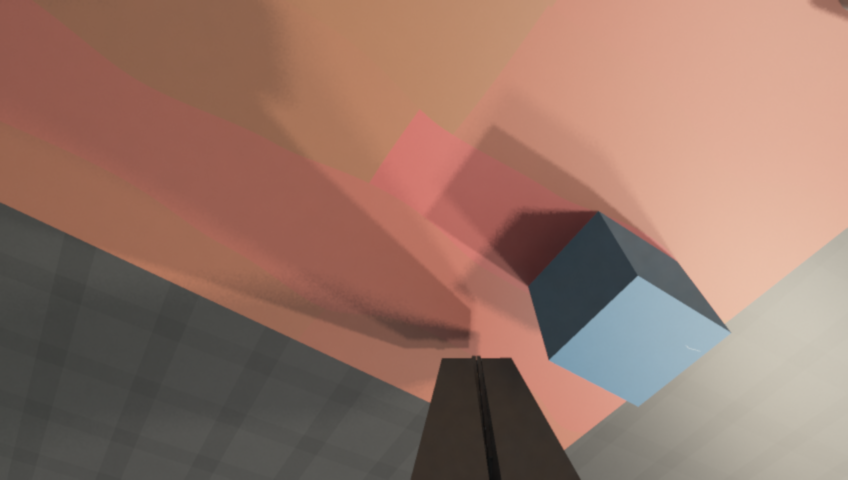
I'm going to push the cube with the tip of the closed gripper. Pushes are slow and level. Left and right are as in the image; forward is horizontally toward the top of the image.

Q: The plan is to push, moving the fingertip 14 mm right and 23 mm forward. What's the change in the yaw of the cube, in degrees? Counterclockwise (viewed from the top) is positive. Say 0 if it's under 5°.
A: -44
